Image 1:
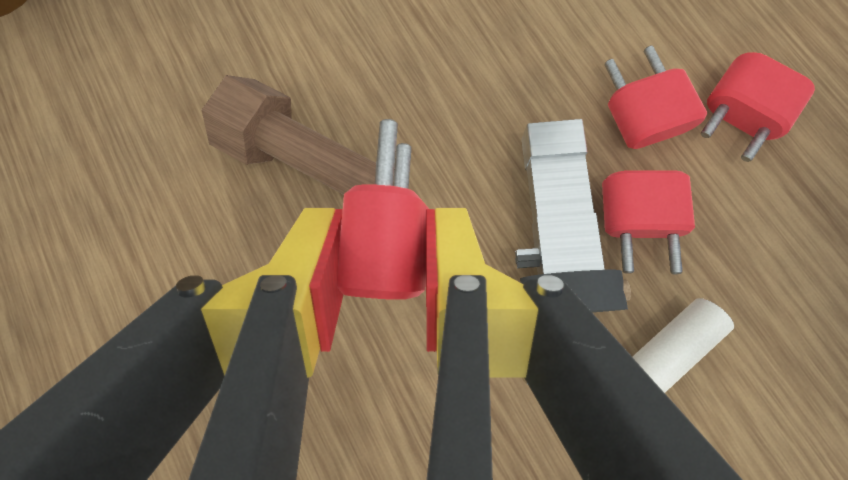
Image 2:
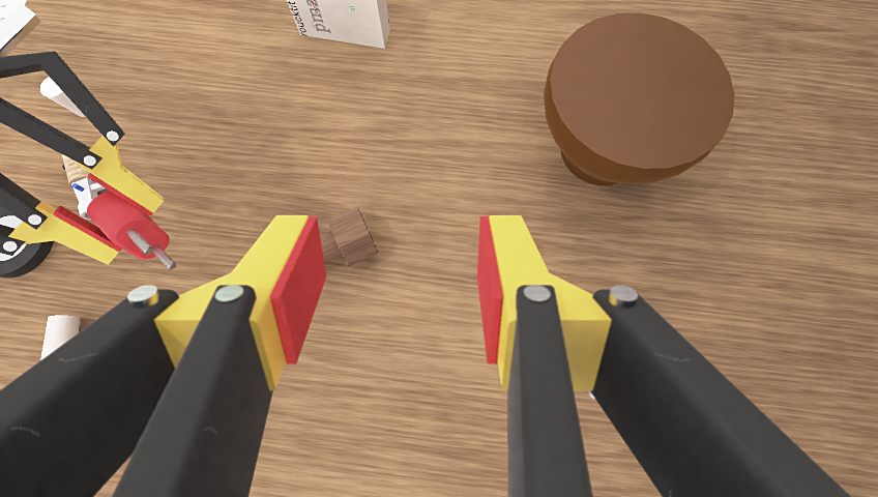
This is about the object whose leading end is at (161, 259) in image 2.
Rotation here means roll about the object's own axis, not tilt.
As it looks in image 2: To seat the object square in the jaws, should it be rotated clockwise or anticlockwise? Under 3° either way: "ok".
anticlockwise
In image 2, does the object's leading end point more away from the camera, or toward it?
toward
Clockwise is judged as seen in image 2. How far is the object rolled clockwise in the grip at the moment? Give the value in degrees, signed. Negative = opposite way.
8
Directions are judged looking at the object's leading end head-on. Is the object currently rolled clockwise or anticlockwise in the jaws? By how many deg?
8° clockwise
